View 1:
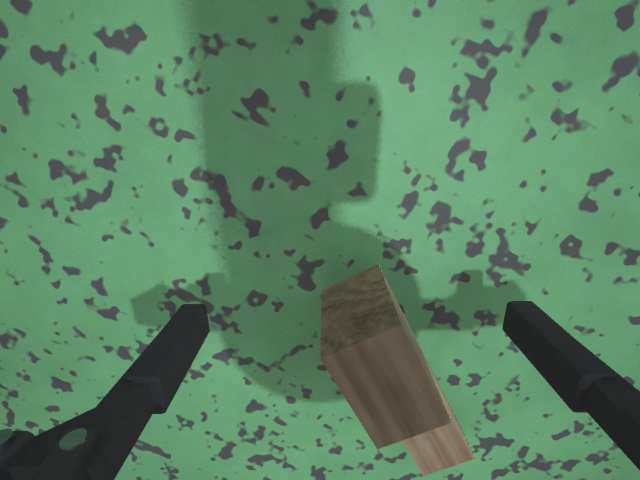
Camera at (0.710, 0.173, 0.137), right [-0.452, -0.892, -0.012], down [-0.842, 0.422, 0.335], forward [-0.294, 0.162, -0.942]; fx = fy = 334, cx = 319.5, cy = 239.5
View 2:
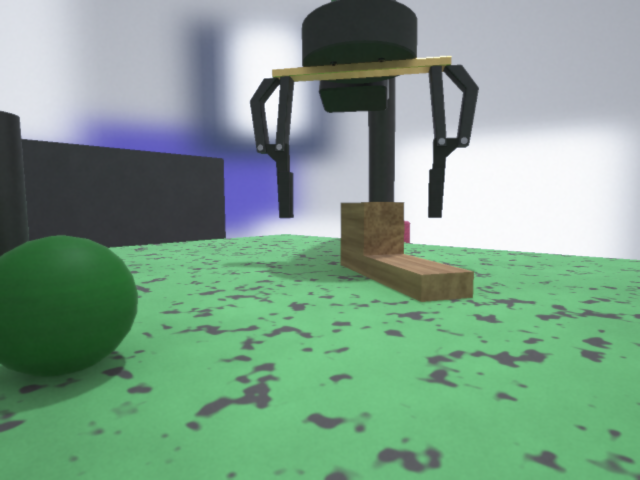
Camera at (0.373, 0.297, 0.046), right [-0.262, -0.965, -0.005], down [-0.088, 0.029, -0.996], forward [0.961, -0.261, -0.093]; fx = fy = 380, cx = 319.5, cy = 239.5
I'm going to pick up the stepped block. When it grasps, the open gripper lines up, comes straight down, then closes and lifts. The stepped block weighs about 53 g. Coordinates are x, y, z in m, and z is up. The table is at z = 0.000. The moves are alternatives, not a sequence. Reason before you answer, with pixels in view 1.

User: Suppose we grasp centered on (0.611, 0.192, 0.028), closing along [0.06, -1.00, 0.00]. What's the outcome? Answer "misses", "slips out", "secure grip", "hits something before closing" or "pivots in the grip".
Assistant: Open fingertips: (283, 424) and (517, 321)
Their height above the table: 0.028 m
Way in: clear.
The fingers overlap it by 0.019 m from their tips.
Width at the pads: 0.028 m
Once gripped, the pads press on it head-on.
Weight: about 53 g
Center of mass: (392, 369), 0.006 m horizontally from the middle of where it's gripped
The pads can hold that.
Answer: secure grip

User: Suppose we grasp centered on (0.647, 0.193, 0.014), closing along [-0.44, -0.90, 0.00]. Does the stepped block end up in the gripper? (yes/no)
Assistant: Open fingertips: (225, 290) and (477, 287)
Their height above the table: 0.014 m
Way in: clear.
The fingers overlap it by 0.033 m from their tips.
They meet a corner or a slope.
That's too steep for friction to hold.
Answer: no

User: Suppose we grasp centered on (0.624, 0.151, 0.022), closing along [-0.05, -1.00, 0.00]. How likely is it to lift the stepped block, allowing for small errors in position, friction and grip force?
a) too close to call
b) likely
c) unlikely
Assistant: Open fingertips: (350, 346) and (611, 252)
Their height above the table: 0.022 m
Way in: a finger hits the stepped block at (337, 386).
Answer: c

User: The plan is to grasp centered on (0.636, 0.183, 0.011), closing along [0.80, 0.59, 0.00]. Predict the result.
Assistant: Open fingertips: (270, 245) and (483, 343)
Their height above the table: 0.011 m
Way in: clear.
The fingers overlap it by 0.036 m from their tips.
They meet a corner or a slope.
That's too steep for friction to hold.
Answer: It slips out as the fingers close.
